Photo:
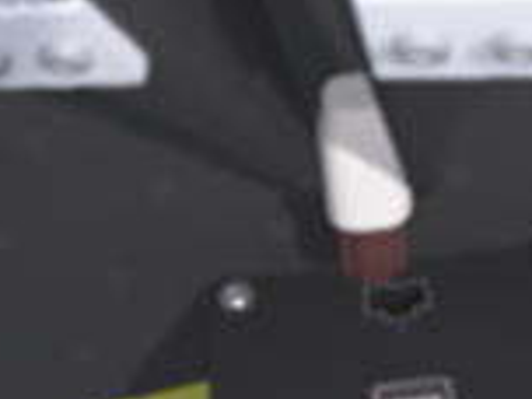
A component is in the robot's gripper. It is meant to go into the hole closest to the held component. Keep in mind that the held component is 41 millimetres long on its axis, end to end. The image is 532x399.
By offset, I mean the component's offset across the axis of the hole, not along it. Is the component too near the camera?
Yes
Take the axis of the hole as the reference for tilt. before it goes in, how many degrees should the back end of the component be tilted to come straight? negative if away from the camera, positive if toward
-5.1°
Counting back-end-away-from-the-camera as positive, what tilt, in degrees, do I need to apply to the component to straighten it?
5.1 degrees
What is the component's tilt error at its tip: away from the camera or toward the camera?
The tip is off by 5.1° away from the camera.
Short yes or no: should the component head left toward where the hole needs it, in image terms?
No
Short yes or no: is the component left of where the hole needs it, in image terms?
Yes
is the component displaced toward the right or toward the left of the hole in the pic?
toward the left
